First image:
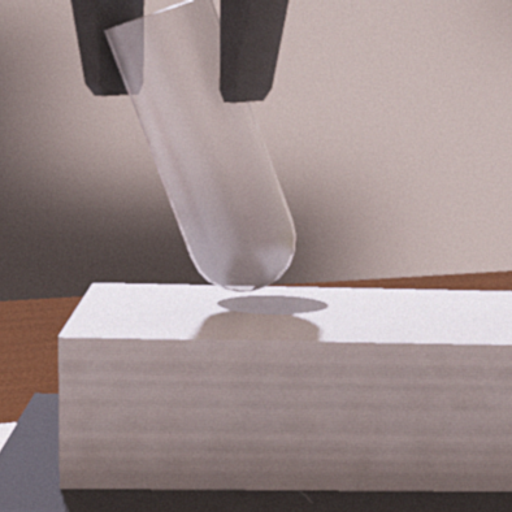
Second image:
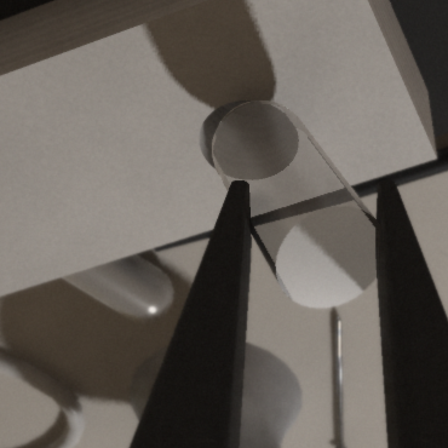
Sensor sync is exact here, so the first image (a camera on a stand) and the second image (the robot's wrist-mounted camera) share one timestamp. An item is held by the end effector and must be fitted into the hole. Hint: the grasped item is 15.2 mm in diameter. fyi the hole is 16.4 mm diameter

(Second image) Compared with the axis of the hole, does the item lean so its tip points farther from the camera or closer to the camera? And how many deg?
Farther, 12°
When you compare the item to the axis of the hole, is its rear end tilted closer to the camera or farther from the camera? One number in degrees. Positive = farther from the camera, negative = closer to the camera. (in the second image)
-12
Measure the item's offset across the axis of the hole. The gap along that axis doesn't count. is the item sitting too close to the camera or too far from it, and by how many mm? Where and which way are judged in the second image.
too close to the camera, 4.7 mm
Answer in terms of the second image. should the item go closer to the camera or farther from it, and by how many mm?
farther from the camera, 4.7 mm
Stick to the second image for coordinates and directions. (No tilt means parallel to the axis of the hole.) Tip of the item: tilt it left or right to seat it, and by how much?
Right by 17°
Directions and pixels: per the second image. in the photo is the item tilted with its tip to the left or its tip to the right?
left
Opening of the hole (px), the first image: (273, 304)
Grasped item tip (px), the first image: (260, 287)
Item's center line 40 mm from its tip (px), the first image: (159, 16)
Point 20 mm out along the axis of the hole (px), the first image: (275, 166)
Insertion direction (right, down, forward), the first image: [-0.04, 0.98, 0.19]
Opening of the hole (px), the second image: (248, 141)
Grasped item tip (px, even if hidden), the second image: (248, 129)
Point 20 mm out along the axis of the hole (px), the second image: (242, 221)
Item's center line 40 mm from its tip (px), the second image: (330, 255)
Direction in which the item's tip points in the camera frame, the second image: [-0.32, -0.40, 0.86]
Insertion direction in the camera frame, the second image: [0.00, -0.59, 0.81]
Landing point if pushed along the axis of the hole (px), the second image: (249, 117)
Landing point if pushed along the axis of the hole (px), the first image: (259, 309)
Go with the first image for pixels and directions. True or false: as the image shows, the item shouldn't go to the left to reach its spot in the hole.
True
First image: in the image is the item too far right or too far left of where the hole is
too far left
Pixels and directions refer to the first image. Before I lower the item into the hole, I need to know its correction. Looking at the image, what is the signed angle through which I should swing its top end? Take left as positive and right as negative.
-21°
